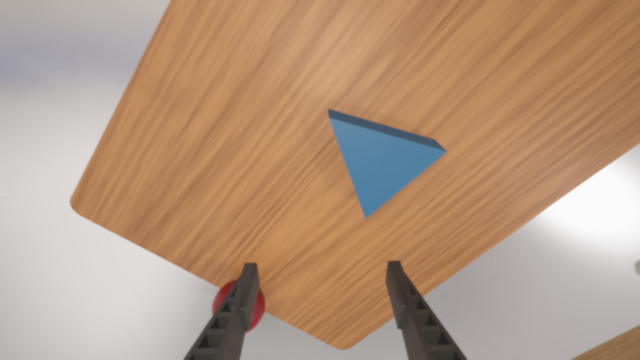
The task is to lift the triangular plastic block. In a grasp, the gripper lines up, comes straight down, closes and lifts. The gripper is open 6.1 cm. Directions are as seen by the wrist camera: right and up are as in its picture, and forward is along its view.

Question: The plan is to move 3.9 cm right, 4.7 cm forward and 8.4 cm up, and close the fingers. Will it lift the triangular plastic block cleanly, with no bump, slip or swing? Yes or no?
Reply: No

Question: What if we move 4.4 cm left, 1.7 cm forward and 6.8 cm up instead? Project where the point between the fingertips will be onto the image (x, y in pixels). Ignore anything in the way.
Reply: (240, 136)

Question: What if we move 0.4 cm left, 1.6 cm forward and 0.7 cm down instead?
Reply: (315, 275)

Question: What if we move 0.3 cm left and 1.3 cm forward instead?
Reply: (316, 264)
